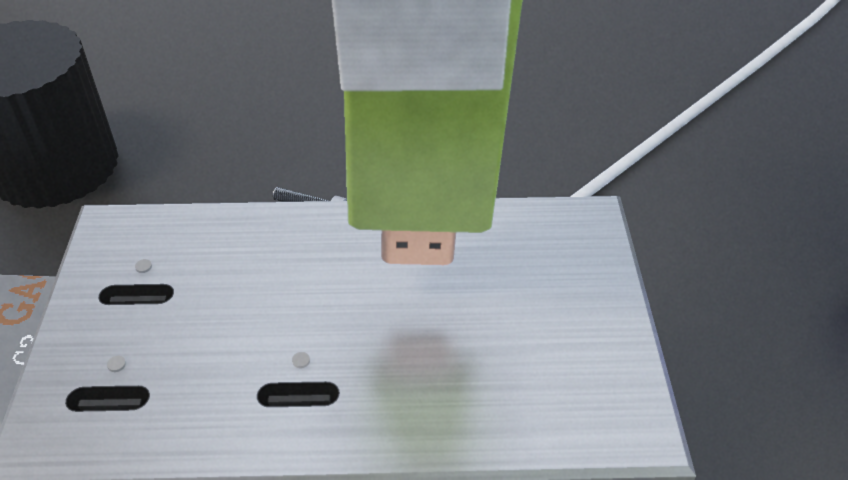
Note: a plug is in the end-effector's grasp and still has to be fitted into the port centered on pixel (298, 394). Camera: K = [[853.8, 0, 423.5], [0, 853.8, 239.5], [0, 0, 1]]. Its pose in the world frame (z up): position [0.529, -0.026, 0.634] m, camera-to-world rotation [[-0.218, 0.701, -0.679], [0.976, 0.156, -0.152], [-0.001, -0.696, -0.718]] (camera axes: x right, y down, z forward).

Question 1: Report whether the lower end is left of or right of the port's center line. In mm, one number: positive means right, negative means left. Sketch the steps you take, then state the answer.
Lower end at (417, 258), port at (298, 394)
Gap along the axis ≈ 7.2 mm
Pushed straight in, it lands at (417, 299)
Its miss has a component of 127.3 px right
Scale that way ≈ 8.77 px/mm
Offset = 127.3 / 8.77 = 14.5 mm
=> +14.5
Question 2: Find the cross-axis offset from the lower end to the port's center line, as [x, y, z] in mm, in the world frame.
[16.0, -9.7, 0.0]
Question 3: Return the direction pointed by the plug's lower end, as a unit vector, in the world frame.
[0.03, -0.04, -1.00]
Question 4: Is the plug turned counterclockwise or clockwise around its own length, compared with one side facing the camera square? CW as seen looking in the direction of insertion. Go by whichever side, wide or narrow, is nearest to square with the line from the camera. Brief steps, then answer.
Across its lower end, its midline runs from (381, 257) to (453, 259)
Square to the camera, that would run from (381, 256) to (453, 260)
So it's rolled about 2° counterclockwise
=> Counterclockwise
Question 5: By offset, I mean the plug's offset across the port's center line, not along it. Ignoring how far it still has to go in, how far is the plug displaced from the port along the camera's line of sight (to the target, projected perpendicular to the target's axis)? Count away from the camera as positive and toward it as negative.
+11.8 mm
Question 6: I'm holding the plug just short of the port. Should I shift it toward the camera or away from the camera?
I should shift it toward the camera.
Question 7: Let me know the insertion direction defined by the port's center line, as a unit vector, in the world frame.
[0.00, 0.00, -1.00]
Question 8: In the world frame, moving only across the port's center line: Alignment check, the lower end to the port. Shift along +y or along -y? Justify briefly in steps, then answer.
Move right ≈ -14.5 mm, along [-0.33, 0.94, 0.00]
Move farther from the camera ≈ -11.8 mm, along [-0.94, -0.33, 0.00]
y: -14.5 × 0.94 + -11.8 × -0.33 = -9.7 mm
=> -y
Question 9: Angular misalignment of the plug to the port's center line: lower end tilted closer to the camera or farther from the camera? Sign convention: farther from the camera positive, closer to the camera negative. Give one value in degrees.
-1
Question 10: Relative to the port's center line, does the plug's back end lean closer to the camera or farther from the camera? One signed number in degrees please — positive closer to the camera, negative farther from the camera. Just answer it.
-1
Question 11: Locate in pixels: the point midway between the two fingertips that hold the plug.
(421, 14)
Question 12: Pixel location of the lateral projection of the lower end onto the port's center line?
(290, 354)
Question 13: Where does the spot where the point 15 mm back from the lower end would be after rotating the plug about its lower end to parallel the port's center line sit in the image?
(416, 157)
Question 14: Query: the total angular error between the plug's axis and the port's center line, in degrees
3
